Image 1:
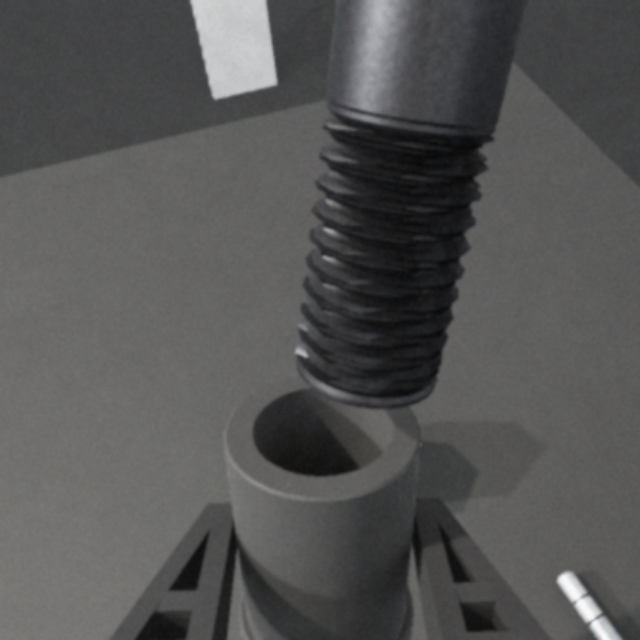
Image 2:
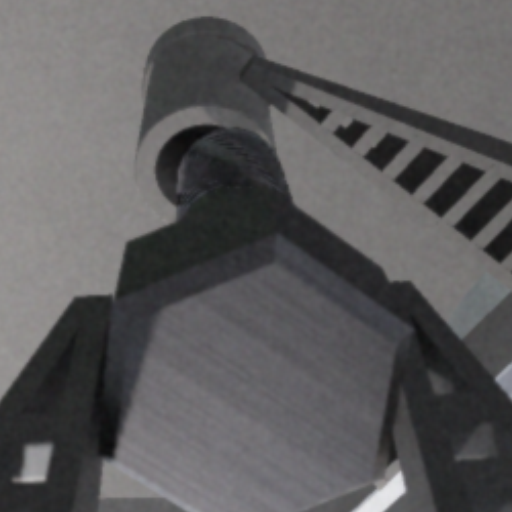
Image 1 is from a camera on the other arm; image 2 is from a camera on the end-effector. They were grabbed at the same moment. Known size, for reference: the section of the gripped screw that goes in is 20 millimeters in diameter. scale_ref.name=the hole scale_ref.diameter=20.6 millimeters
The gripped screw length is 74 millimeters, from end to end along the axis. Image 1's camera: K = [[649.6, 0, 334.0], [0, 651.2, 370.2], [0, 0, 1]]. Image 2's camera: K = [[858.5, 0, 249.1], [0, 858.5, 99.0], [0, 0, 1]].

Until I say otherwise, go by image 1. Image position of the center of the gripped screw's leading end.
(365, 373)
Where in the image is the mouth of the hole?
(322, 427)
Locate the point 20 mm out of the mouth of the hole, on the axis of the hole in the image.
(319, 308)
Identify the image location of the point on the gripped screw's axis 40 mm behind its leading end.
(421, 50)
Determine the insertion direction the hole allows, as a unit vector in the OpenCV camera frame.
[0.01, 0.82, 0.57]
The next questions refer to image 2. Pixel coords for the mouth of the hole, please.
(206, 170)
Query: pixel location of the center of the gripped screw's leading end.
(231, 176)
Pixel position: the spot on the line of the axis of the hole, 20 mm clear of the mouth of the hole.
(206, 222)
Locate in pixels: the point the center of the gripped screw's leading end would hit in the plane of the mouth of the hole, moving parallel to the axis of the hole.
(229, 152)
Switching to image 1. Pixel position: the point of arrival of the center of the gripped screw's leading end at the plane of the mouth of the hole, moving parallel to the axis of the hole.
(364, 432)
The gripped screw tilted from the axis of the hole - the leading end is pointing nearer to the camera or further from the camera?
Nearer
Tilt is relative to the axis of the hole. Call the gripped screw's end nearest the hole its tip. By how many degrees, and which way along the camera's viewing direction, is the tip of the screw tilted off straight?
6° toward the camera
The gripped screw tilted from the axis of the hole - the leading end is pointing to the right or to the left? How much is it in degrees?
Left, 8°
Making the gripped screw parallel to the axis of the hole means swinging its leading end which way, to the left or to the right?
Right
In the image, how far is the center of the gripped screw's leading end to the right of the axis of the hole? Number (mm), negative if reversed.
6
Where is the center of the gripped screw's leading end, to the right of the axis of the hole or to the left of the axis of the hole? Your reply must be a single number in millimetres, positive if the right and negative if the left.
6
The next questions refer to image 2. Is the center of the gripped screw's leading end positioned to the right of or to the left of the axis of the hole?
Right
